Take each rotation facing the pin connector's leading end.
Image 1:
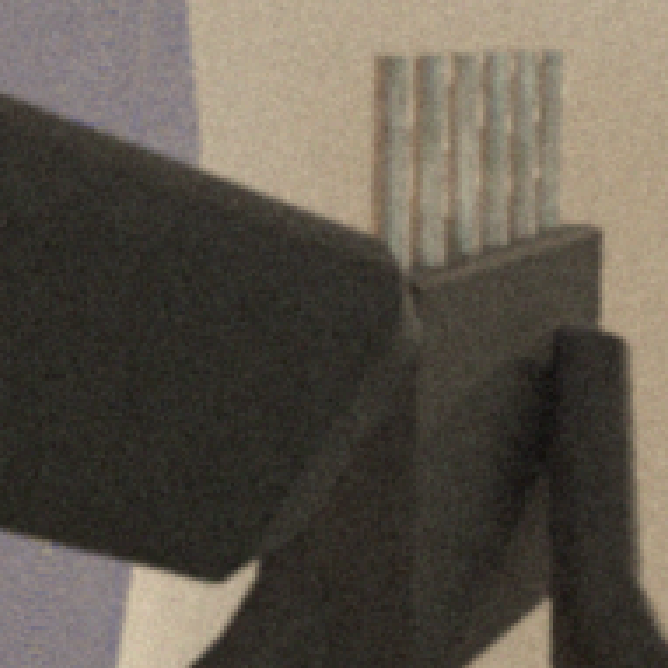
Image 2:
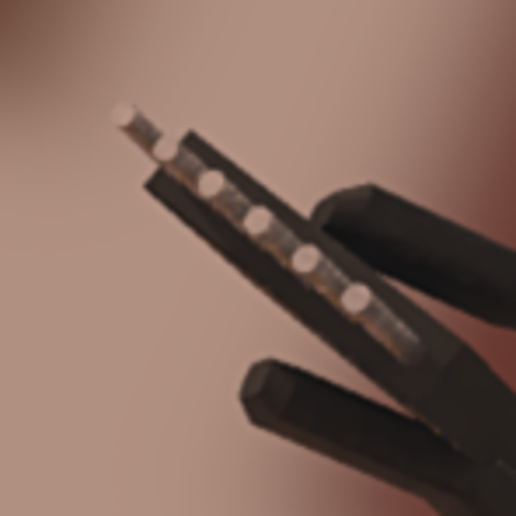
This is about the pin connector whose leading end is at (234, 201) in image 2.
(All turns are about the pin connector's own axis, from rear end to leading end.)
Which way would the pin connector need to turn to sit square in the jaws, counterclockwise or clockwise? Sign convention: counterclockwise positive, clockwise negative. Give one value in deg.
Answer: 20.8
